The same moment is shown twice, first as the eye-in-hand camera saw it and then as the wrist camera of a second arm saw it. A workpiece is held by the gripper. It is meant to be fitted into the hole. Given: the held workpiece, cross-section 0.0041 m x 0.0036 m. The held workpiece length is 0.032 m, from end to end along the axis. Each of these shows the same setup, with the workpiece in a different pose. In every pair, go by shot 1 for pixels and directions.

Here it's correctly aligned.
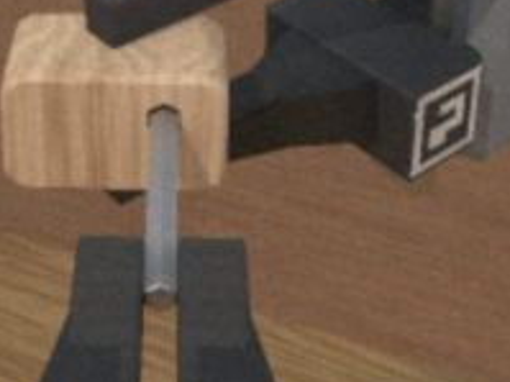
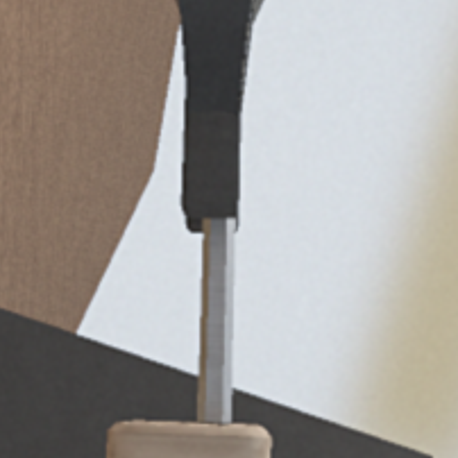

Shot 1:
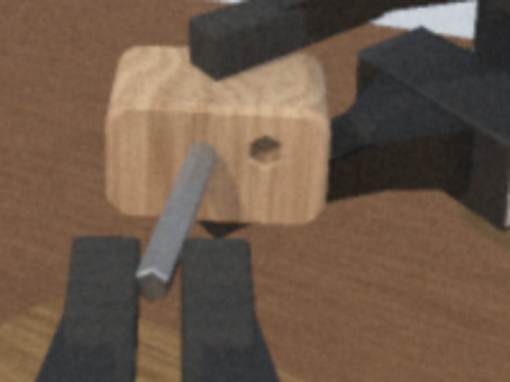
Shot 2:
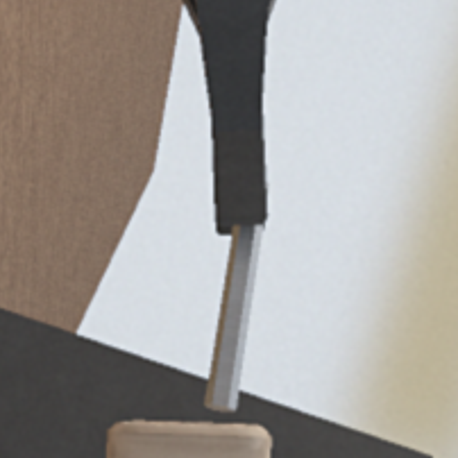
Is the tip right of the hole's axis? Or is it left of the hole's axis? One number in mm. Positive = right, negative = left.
-8.3
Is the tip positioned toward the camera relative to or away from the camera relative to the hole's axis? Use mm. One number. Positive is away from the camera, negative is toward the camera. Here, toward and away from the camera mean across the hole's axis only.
-0.6
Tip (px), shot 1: (203, 154)
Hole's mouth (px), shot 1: (265, 152)

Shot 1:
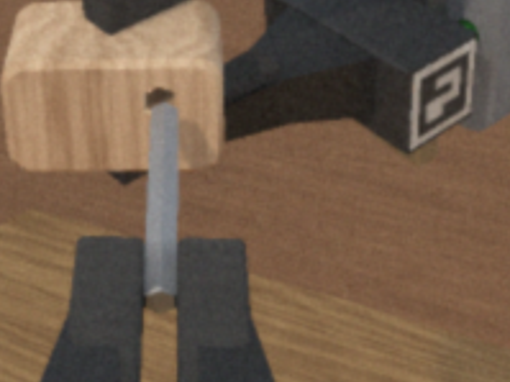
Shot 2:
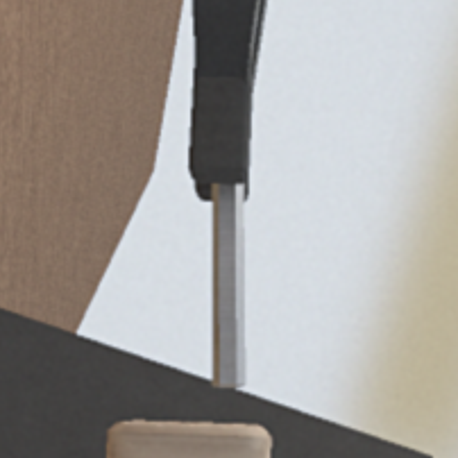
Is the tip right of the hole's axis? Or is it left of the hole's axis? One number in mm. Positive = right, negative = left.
0.5
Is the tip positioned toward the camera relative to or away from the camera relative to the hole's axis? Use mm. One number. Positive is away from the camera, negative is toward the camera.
-1.7
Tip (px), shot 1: (164, 113)
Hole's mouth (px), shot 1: (160, 103)

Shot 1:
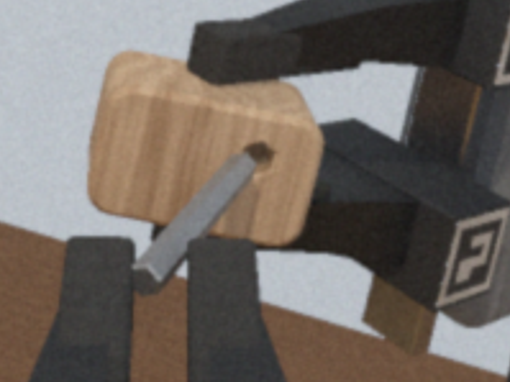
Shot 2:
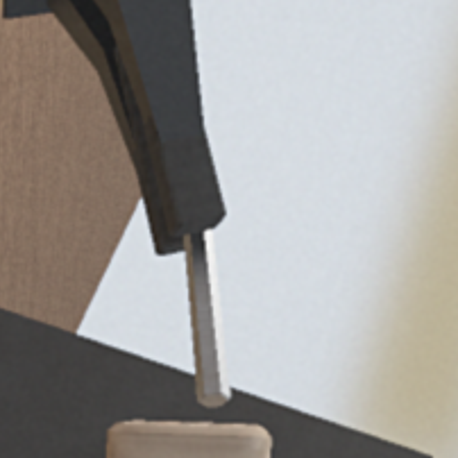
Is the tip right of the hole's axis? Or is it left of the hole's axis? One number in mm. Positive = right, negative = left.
-2.2
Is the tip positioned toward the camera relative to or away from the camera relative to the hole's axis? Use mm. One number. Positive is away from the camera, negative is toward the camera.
-1.1
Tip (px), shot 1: (243, 165)
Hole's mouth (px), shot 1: (258, 159)

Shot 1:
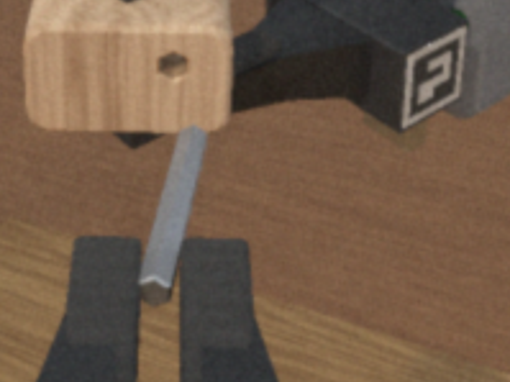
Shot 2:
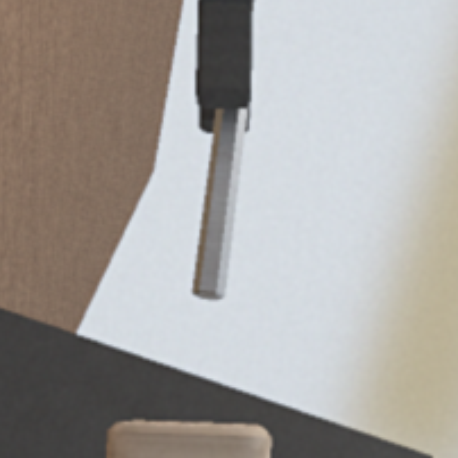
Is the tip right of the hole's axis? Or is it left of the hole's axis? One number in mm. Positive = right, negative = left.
2.7
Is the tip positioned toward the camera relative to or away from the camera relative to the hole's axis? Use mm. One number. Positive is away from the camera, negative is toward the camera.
1.1
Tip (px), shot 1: (193, 137)
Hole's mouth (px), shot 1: (173, 67)

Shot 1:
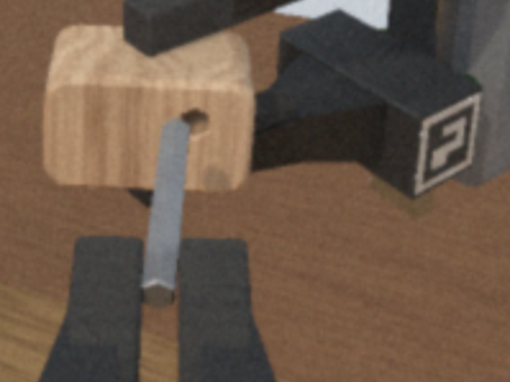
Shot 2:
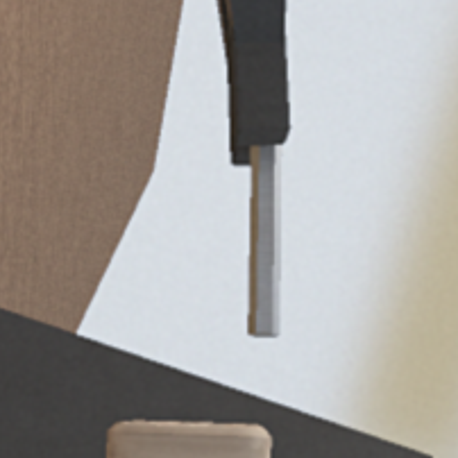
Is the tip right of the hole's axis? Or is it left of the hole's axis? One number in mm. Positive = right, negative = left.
-2.6
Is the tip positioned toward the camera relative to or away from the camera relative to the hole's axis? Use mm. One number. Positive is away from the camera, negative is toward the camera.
-6.1
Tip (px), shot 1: (176, 130)
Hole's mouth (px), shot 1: (194, 124)
